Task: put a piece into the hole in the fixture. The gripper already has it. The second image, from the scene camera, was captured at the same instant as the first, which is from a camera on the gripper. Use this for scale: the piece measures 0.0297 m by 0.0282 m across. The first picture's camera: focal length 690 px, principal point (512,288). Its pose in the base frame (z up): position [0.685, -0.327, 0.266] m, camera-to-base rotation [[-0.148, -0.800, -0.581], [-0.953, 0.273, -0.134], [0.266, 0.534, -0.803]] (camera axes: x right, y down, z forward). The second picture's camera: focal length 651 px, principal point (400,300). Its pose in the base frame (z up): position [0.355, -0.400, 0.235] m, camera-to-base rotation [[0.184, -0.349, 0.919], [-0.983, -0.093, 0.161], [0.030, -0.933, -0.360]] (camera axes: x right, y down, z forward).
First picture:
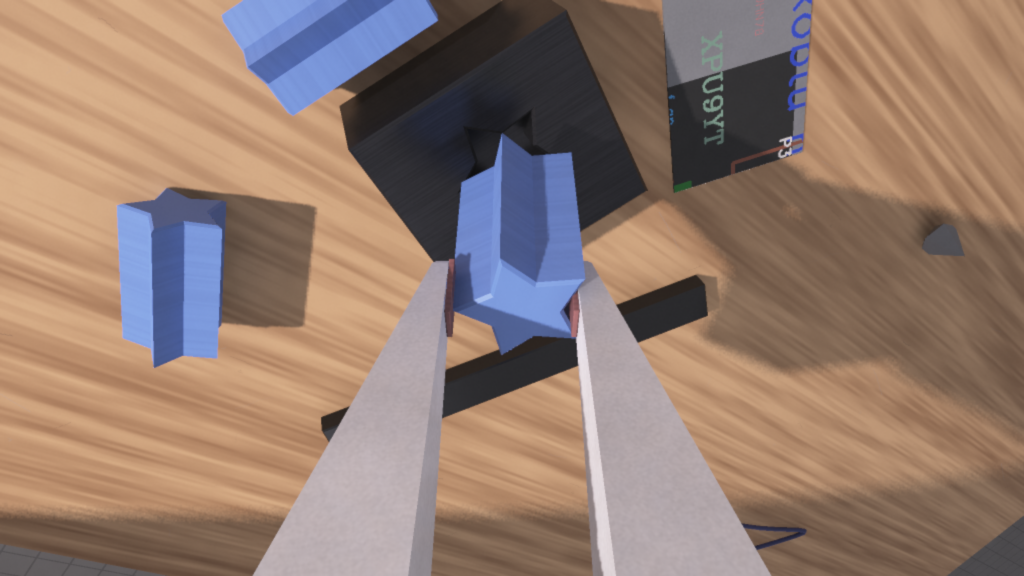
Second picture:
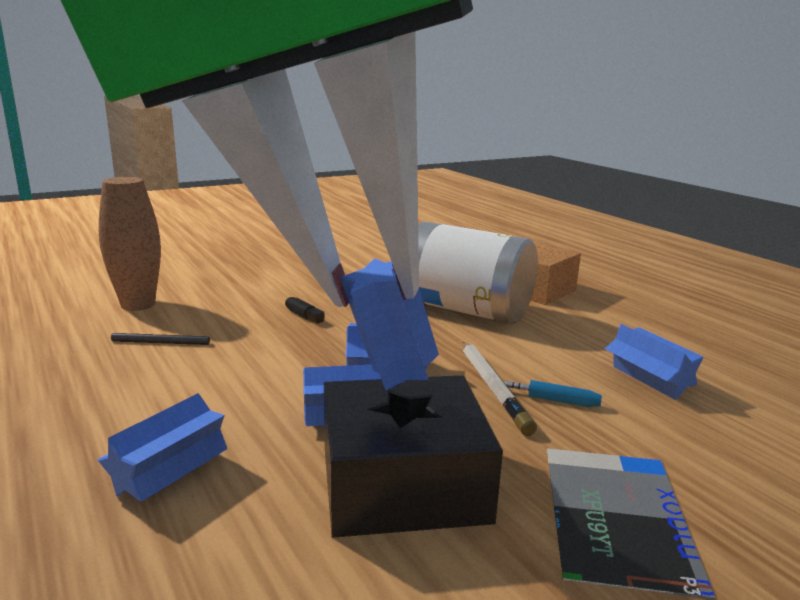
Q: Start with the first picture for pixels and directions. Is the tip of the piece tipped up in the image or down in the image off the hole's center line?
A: up
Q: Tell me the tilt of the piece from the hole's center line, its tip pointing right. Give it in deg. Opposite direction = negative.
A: +15
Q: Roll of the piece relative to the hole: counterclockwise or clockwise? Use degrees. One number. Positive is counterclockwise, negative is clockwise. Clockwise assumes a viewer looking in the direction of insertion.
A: -27
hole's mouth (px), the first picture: (508,162)
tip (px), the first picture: (521,180)
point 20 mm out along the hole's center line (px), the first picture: (528,192)
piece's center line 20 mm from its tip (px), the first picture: (521,229)
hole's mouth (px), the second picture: (406,407)
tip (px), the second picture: (406,370)
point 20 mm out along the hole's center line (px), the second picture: (407,366)
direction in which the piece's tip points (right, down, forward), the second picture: [0.28, 0.86, 0.42]
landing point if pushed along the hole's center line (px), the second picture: (405,404)
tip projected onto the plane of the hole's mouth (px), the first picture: (504,156)
